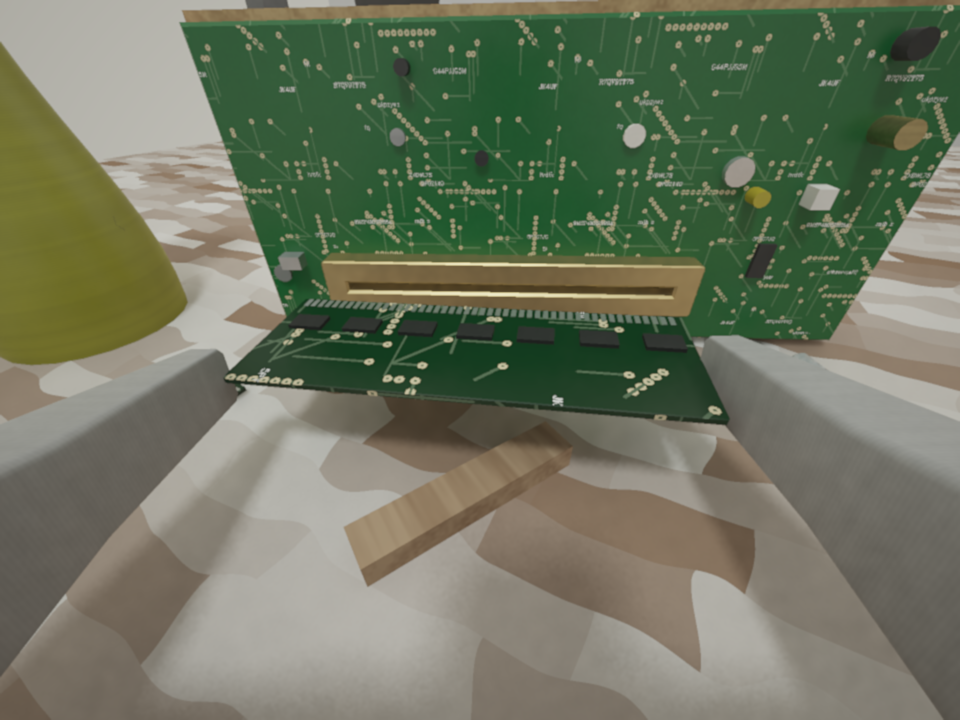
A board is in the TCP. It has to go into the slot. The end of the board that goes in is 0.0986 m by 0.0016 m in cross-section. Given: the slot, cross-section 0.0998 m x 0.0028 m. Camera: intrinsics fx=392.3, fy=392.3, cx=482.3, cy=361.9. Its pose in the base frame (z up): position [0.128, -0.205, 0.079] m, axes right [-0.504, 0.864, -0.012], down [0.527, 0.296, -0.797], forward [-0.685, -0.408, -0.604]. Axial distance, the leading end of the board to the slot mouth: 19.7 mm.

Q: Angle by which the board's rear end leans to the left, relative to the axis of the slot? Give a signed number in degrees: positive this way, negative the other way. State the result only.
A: 5
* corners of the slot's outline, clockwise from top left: (352, 283), (670, 288), (667, 296), (353, 291)
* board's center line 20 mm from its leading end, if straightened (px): (475, 354)
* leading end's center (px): (481, 309)
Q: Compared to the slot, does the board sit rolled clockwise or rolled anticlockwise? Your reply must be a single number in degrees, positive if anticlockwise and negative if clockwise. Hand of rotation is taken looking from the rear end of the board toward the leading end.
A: 1
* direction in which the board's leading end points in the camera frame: [0.15, -0.60, 0.78]
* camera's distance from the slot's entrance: 12.3 cm
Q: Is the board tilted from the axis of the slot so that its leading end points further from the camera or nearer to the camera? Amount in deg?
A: 0°
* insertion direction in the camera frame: [0.06, -0.60, 0.79]
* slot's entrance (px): (507, 289)
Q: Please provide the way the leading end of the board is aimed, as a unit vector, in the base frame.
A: [-0.93, -0.37, 0.00]
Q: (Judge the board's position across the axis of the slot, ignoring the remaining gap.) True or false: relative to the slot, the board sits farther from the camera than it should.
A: False
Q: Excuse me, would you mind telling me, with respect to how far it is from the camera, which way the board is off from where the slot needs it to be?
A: Too near the camera
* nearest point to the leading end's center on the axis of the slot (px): (506, 323)
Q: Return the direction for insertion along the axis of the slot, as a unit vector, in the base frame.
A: [-0.89, -0.45, 0.00]
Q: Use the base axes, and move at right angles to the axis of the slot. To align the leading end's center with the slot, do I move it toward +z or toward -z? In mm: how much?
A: 4 mm -z
